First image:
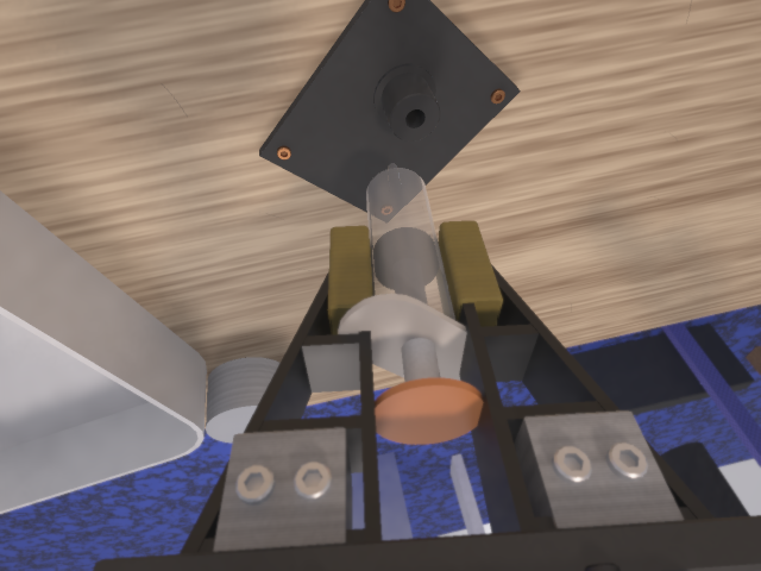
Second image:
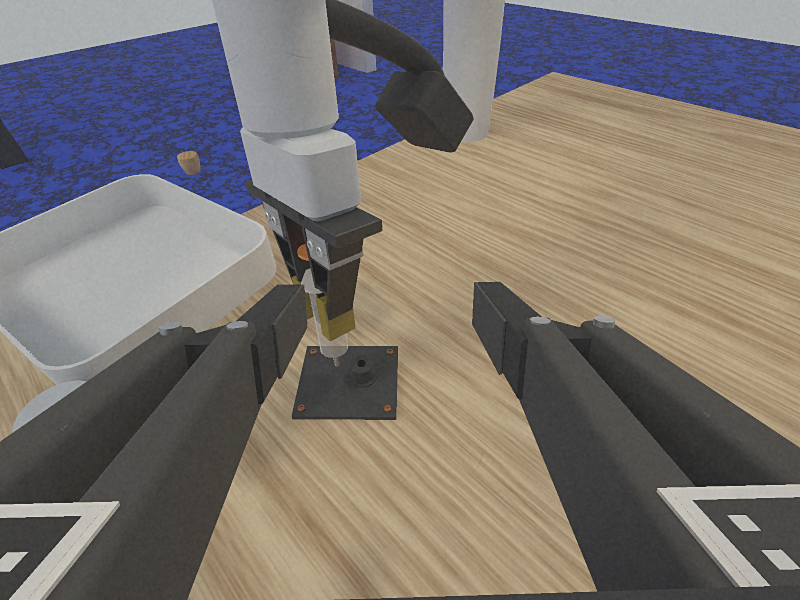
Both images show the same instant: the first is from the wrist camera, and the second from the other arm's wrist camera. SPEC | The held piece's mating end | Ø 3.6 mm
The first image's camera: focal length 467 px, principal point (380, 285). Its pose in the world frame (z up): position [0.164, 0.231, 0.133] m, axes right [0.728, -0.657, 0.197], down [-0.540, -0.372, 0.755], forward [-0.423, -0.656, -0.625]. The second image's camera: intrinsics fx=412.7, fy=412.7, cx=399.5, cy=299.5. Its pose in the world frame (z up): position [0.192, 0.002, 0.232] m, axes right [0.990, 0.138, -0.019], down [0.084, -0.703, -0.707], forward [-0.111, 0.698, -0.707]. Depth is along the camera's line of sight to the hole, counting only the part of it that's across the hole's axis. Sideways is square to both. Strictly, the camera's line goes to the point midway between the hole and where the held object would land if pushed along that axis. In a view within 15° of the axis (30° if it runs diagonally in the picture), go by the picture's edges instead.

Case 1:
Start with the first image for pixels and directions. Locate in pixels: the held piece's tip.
(392, 167)
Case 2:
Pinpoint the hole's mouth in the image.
(415, 119)
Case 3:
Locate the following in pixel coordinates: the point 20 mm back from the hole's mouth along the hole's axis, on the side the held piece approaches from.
(434, 160)
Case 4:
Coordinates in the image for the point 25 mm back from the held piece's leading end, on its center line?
(399, 217)
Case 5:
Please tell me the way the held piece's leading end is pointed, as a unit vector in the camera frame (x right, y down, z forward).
[-0.06, -0.71, 0.71]
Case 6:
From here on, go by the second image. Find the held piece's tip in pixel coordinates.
(337, 364)
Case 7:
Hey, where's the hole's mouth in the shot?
(361, 363)
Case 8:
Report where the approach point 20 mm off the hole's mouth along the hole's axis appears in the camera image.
(358, 343)
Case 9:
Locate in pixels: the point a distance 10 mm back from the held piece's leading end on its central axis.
(335, 353)
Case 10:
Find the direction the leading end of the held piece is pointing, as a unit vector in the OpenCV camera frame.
[0.04, 0.81, 0.58]
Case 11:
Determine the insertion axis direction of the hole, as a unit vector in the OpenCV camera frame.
[0.02, 0.71, 0.71]
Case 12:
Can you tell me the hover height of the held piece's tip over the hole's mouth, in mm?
3.0
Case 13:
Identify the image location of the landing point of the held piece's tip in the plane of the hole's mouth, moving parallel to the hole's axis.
(337, 367)
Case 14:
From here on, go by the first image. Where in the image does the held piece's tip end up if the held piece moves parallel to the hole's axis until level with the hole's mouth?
(390, 161)
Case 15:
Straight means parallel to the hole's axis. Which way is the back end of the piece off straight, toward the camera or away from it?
Toward the camera, by 8°.
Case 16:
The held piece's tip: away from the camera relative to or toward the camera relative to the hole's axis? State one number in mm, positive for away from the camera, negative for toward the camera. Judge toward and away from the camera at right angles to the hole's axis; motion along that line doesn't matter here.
9.9
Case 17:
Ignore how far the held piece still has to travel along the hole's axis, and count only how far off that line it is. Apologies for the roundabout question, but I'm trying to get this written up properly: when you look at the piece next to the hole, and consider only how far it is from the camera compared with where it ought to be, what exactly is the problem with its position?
It's too far from the camera
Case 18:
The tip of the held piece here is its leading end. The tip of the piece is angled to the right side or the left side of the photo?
It is angled to the right side.
